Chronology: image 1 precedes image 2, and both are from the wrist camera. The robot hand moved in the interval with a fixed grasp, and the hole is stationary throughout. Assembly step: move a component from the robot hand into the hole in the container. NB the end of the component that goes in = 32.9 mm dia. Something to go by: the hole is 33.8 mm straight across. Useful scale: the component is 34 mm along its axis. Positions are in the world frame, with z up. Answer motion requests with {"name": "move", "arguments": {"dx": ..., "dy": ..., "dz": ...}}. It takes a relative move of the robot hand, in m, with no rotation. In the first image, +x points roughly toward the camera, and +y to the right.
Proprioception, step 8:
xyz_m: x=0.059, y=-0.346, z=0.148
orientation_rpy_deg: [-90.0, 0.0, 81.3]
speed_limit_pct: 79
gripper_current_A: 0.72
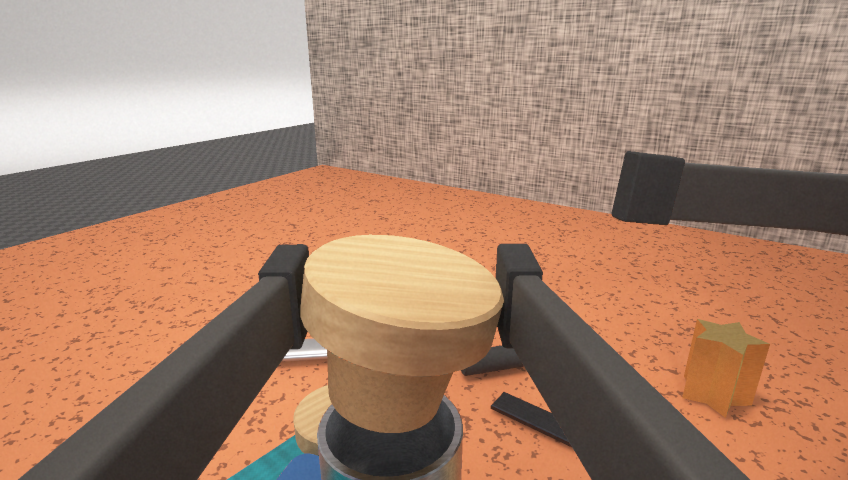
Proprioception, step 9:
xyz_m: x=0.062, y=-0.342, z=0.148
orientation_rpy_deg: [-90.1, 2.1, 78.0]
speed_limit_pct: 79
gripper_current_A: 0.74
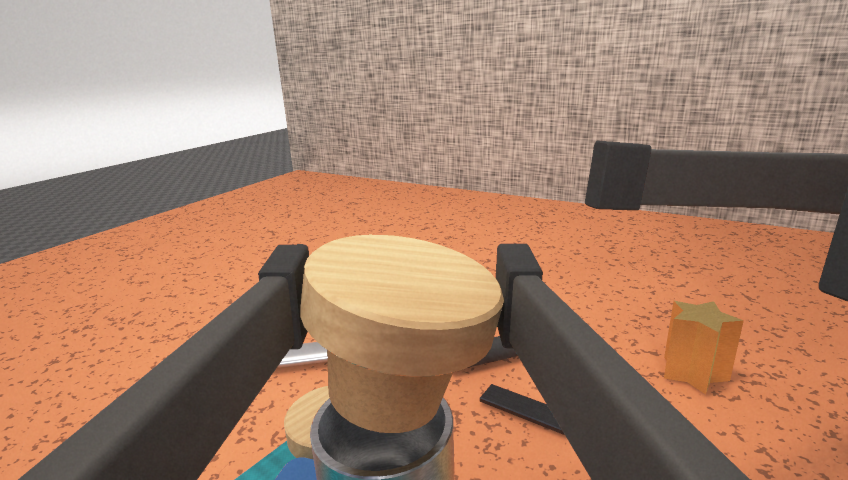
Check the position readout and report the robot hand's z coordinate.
0.148 m

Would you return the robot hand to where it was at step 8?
{"name": "move", "arguments": {"dx": -0.003, "dy": -0.004, "dz": 0.000}}

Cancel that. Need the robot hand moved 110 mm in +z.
{"name": "move", "arguments": {"dx": 0.000, "dy": 0.000, "dz": 0.110}}
